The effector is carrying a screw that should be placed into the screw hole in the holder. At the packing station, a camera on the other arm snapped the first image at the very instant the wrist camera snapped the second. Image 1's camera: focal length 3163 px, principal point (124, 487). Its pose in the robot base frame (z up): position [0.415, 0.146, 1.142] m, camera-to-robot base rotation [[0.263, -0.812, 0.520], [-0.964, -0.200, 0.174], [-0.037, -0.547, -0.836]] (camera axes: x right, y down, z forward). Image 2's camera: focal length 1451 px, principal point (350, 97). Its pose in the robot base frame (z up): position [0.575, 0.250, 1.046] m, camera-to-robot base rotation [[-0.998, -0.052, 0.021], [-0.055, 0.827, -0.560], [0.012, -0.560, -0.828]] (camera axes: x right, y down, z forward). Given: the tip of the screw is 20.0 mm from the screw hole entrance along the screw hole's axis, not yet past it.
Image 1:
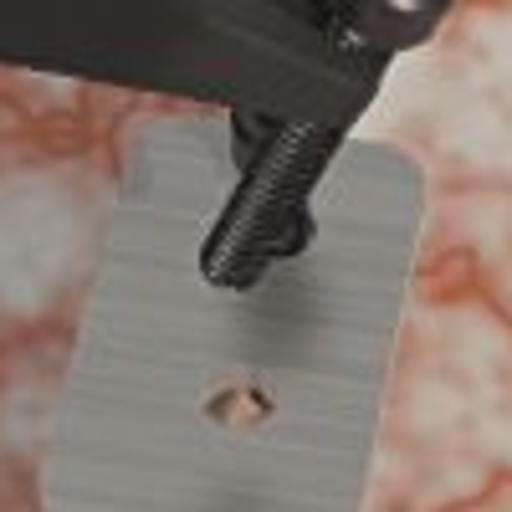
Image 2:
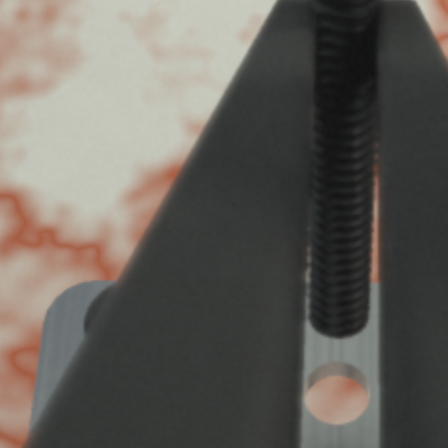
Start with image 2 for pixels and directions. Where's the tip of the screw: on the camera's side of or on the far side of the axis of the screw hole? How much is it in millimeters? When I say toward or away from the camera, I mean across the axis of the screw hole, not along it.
1 mm to the camera's side

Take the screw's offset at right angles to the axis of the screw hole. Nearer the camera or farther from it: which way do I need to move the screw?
Farther from it.

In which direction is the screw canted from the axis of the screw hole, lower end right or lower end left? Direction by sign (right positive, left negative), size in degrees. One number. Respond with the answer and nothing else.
-1

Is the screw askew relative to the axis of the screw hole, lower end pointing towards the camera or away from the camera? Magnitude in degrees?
19° towards

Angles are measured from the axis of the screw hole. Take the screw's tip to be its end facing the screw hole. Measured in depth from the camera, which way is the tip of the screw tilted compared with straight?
Toward the camera

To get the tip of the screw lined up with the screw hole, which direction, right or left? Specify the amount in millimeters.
0 mm

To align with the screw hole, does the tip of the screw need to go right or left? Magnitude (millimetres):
0 mm
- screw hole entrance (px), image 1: (239, 395)
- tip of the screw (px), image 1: (228, 265)
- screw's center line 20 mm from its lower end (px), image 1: (302, 140)
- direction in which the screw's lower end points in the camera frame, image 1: [-0.28, 0.46, 0.84]
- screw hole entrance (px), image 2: (336, 392)
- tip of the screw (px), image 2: (338, 318)
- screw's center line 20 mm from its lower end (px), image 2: (342, 156)
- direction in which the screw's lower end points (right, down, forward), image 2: [-0.02, 0.80, 0.60]
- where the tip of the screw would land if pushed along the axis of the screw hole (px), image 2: (337, 399)
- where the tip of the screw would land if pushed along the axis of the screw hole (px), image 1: (230, 395)

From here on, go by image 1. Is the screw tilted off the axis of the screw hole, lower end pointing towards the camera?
no

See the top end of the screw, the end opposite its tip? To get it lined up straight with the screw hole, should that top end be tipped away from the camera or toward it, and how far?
Away from the camera, 5 degrees.
